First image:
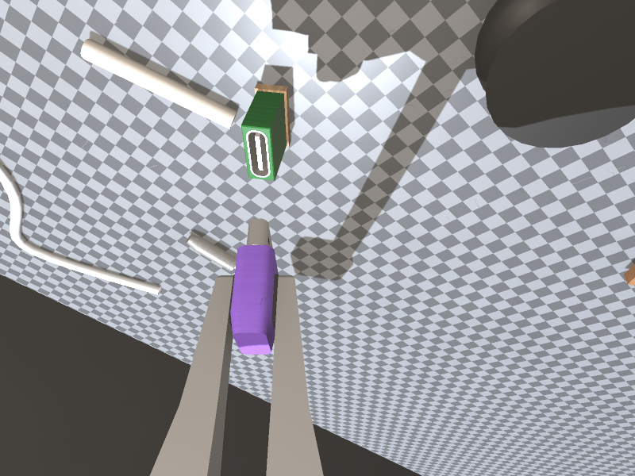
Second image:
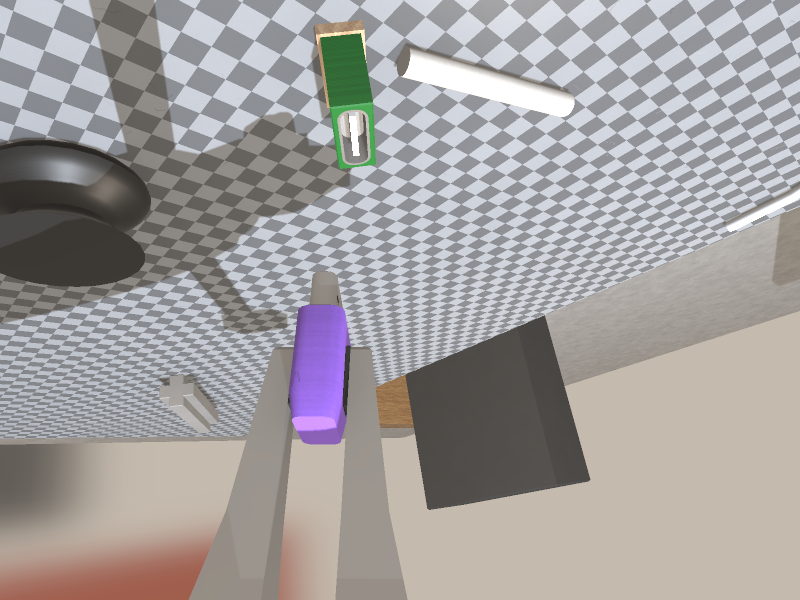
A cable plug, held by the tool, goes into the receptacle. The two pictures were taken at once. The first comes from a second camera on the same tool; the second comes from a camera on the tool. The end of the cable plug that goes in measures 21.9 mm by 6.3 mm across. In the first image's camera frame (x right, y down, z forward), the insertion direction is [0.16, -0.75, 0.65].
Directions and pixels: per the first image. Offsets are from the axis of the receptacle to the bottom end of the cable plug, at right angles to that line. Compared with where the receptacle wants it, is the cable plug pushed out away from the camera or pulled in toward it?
Pulled in
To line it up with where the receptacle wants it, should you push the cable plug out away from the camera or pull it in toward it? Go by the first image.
Push out
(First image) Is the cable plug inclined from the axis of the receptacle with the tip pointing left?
yes
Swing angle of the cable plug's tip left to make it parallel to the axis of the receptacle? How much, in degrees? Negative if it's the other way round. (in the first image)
-11
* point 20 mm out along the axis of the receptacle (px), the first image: (245, 187)
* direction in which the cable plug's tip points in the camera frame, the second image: [0.00, -0.85, 0.53]
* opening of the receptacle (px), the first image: (258, 155)
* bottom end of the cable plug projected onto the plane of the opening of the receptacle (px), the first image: (288, 151)
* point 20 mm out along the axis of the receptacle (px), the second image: (363, 196)
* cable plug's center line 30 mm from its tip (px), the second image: (320, 401)
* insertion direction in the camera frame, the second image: [-0.16, -0.91, 0.38]
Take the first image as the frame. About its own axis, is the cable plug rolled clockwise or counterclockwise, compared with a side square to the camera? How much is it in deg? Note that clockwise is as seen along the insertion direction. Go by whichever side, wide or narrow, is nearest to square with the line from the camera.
counterclockwise, 9 deg
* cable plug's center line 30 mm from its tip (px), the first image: (254, 320)
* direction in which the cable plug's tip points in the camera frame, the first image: [0.00, -0.85, 0.53]
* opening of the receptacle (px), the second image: (354, 139)
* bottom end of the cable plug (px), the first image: (261, 236)
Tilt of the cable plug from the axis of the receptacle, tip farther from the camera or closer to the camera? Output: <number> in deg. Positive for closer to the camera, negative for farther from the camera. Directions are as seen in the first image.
6
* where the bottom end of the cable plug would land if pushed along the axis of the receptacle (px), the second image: (312, 152)
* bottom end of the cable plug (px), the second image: (328, 294)
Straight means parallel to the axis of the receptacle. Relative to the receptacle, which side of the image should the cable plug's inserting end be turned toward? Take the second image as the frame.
Left
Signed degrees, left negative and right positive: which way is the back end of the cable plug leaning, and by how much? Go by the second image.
-9°
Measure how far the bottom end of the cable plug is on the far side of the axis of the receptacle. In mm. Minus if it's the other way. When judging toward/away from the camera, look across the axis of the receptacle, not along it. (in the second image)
4
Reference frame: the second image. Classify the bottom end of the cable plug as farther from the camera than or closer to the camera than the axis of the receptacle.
farther
